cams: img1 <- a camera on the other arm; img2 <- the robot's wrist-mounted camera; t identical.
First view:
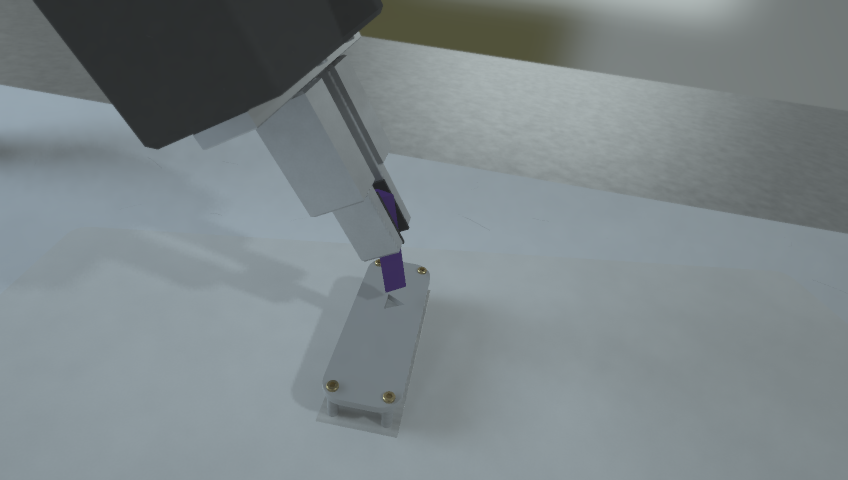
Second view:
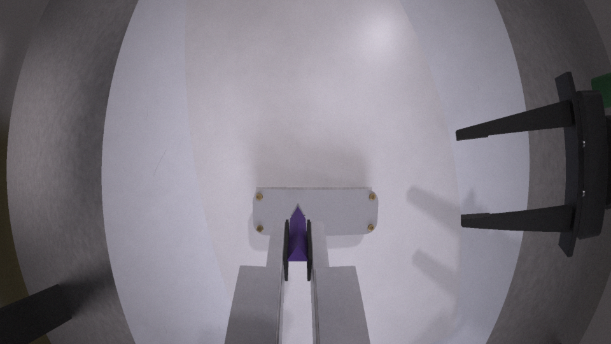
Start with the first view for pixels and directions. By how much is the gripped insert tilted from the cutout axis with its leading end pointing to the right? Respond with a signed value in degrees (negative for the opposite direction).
10.6
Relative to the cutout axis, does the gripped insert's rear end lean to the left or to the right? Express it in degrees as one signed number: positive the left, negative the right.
10.6
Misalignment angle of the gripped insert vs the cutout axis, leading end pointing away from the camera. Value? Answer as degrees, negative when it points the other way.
-1.6
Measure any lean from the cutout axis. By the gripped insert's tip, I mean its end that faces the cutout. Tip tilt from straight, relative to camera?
1.6° toward the camera.
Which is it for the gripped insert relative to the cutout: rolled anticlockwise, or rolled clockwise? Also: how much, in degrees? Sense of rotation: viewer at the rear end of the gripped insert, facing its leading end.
0.0 deg
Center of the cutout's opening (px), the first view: (392, 302)
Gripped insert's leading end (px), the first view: (394, 286)
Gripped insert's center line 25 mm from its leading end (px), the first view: (387, 246)
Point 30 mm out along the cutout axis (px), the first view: (396, 257)
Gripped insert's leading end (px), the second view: (297, 214)
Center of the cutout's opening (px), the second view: (297, 211)
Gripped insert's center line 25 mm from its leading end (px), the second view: (297, 230)
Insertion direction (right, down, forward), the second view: [0.00, -0.01, 1.00]
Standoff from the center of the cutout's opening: 11.4 mm
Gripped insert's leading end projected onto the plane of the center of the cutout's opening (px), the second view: (297, 211)
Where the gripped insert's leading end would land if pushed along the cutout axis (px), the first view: (392, 302)
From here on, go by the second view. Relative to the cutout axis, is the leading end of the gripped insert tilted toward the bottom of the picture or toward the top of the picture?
Up
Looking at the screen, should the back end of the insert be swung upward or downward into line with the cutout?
upward
